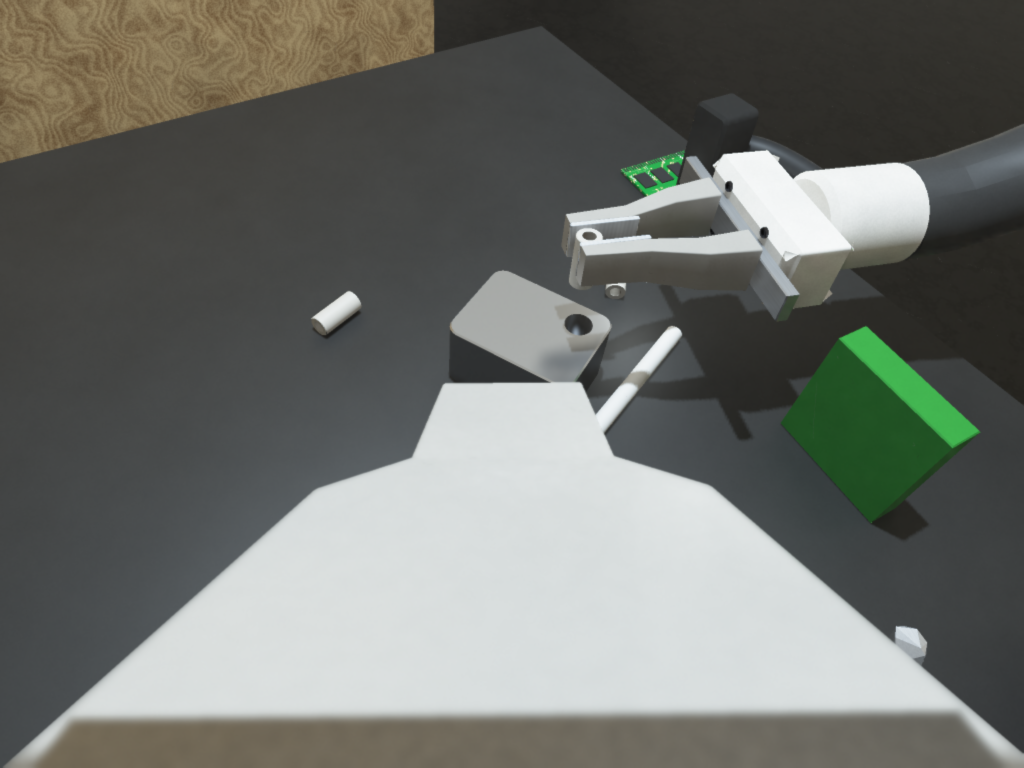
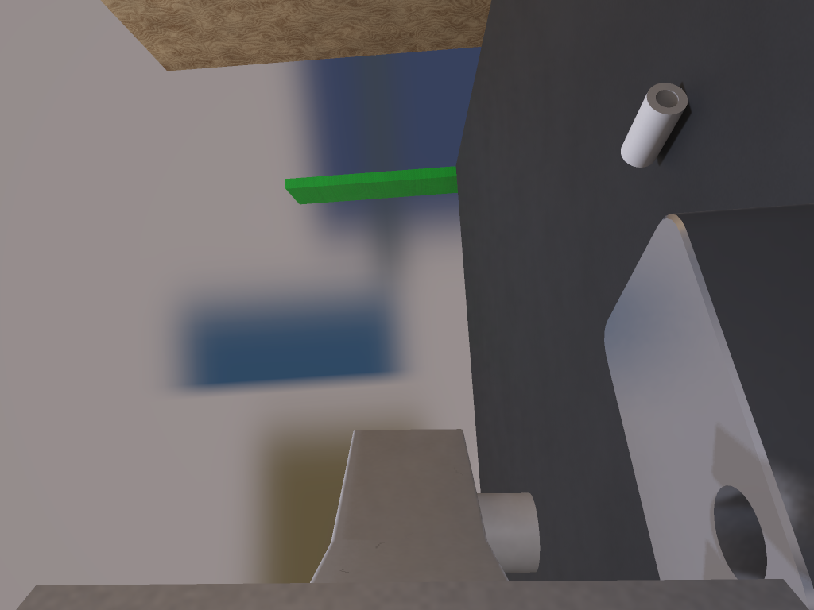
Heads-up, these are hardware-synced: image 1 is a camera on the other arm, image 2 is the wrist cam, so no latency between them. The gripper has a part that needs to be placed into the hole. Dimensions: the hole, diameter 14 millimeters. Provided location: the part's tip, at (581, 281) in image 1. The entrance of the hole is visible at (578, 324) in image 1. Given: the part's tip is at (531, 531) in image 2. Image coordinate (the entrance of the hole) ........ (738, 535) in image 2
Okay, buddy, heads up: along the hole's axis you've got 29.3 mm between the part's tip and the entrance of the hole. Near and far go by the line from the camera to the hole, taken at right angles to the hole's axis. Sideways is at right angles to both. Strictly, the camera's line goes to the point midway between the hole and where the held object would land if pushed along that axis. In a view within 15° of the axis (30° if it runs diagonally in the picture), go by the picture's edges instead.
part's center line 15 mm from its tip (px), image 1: (586, 255)
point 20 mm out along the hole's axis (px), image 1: (585, 295)
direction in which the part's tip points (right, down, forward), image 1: [-0.06, 0.65, 0.76]
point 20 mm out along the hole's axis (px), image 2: (600, 544)
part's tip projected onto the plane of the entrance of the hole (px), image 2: (725, 519)
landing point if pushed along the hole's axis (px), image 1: (571, 325)
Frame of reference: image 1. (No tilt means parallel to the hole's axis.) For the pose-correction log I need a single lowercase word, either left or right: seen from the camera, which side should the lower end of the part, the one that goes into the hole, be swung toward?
left
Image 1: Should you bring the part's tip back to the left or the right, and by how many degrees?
The left, 2°
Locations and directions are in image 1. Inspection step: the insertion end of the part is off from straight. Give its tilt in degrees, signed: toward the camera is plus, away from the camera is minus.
3°
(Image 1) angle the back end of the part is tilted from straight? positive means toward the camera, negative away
-3°
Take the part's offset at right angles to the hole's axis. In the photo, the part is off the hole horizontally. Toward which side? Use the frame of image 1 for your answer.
The left side
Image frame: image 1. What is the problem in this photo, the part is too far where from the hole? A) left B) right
A
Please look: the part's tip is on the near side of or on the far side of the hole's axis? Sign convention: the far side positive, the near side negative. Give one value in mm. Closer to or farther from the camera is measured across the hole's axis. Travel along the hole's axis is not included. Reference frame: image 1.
-1.4
